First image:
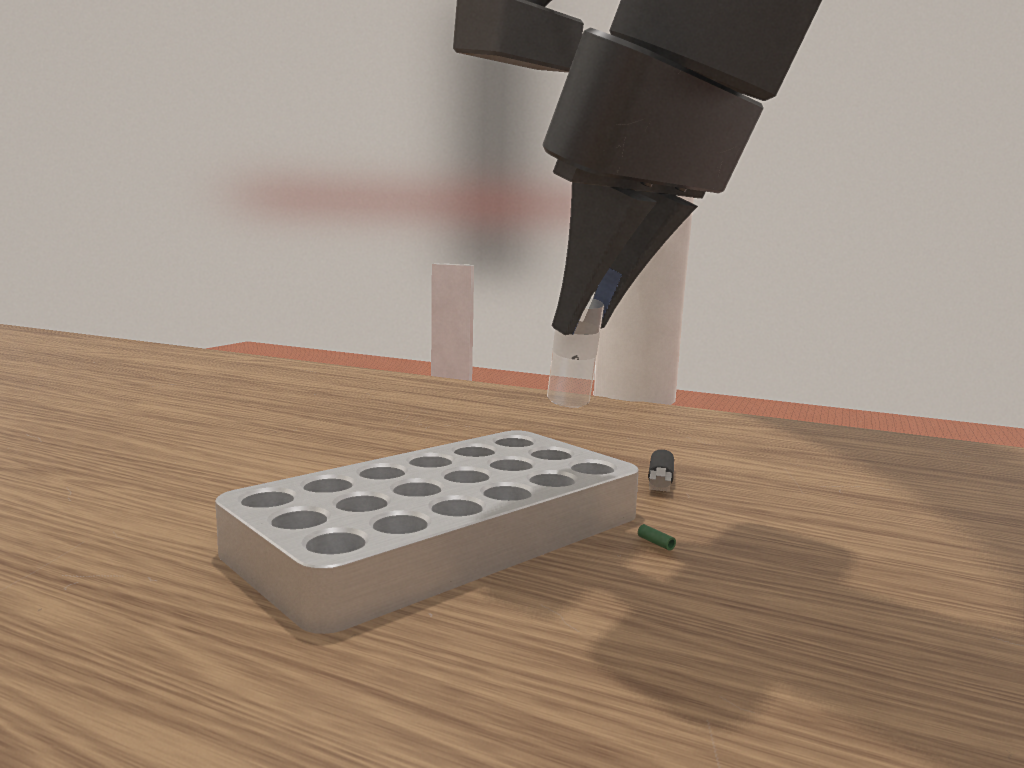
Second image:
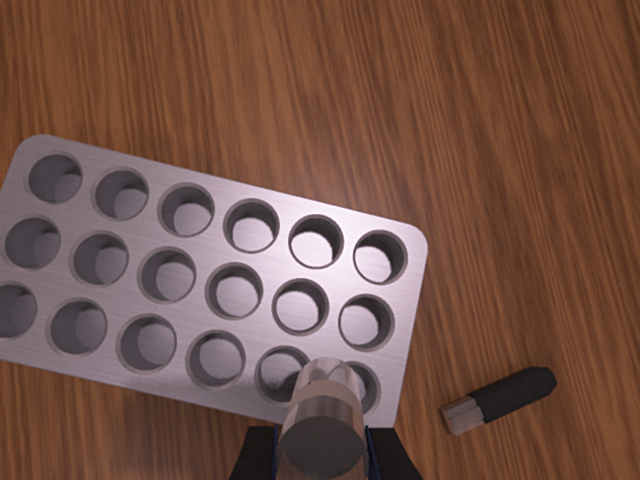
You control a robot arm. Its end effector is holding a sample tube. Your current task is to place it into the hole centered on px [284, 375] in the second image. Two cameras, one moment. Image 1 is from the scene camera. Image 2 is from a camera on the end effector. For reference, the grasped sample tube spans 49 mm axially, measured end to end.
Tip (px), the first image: (568, 399)
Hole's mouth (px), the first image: (552, 478)
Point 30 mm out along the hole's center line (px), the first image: (554, 417)
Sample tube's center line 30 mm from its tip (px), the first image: (576, 341)
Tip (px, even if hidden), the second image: (327, 386)
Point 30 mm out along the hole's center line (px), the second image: (283, 389)
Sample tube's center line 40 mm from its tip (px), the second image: (323, 443)
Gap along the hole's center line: 35.8 mm
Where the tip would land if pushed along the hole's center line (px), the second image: (319, 371)
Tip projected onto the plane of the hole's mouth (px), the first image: (564, 469)
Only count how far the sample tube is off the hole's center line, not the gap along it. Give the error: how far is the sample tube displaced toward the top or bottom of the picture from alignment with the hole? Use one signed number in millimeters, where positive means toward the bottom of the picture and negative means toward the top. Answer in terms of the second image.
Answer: -1.6 mm
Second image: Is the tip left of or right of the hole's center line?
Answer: Right
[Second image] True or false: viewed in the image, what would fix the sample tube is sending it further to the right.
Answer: False
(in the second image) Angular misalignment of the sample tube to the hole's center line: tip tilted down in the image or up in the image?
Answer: Up
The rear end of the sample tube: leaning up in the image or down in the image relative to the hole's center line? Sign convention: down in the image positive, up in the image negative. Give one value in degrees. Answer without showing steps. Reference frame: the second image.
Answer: 9
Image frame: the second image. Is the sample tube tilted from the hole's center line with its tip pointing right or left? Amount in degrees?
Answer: Right, 6°
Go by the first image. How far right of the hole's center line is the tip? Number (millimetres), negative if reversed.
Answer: 6.0
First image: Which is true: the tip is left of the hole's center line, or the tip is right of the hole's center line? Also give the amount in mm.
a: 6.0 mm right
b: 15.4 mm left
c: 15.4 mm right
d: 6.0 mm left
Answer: a
